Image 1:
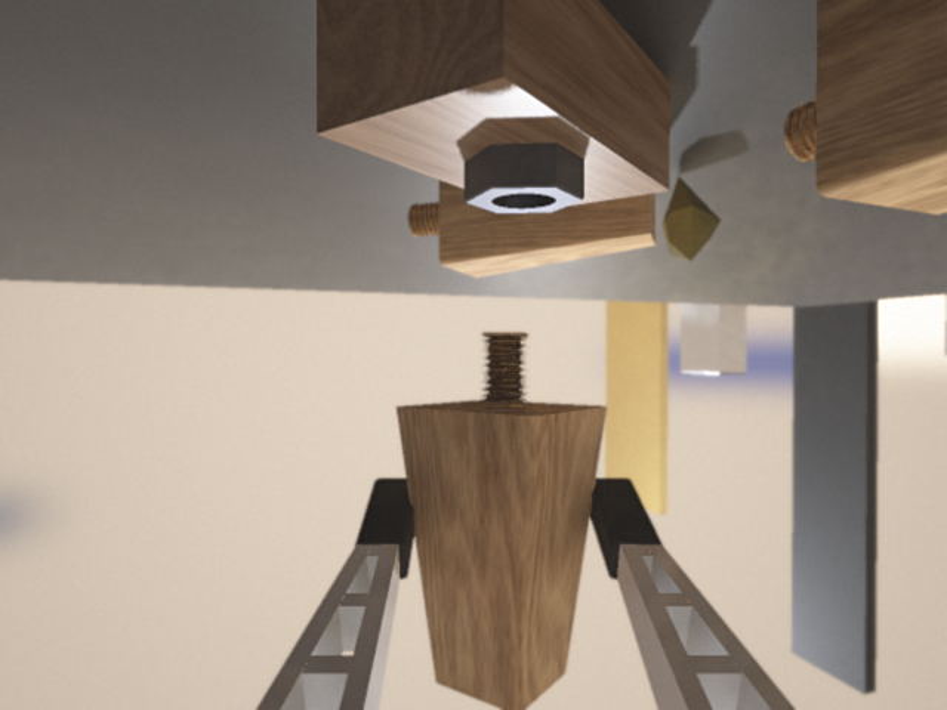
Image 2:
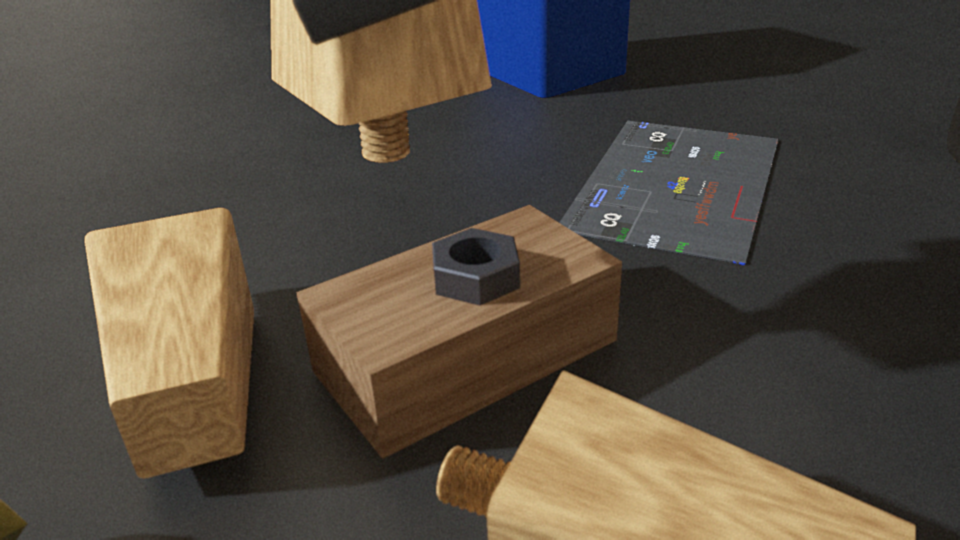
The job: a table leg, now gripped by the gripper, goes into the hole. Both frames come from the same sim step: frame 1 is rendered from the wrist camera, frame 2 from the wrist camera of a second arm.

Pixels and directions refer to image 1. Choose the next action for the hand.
Shift the table leg 3.4 mm to the right and 16.9 mm toward the viewer. Then guide it straight in.
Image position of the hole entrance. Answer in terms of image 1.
[523, 201]
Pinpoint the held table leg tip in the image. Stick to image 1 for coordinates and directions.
[504, 332]
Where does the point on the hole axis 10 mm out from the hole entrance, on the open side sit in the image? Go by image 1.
[523, 258]
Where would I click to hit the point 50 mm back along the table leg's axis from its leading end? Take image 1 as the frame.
[502, 580]
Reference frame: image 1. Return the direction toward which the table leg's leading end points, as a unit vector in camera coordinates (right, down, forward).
[0.01, -1.00, 0.01]
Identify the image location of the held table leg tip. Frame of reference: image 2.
[386, 152]
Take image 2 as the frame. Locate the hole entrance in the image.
[474, 250]
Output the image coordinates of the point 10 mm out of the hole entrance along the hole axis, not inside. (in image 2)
[472, 210]
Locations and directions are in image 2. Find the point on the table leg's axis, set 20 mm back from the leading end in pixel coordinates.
[377, 55]
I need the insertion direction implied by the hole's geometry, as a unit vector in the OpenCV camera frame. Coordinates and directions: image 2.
[0.04, 0.84, 0.55]
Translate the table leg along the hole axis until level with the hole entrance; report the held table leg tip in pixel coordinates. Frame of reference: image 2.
[396, 247]
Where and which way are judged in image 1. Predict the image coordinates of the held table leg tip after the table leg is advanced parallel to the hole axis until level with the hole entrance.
[505, 222]
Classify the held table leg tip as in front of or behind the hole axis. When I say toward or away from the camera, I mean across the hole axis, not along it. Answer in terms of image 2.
Behind
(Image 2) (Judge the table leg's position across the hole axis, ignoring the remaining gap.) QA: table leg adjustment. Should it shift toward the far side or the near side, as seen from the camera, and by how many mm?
Near side, 4.0 mm
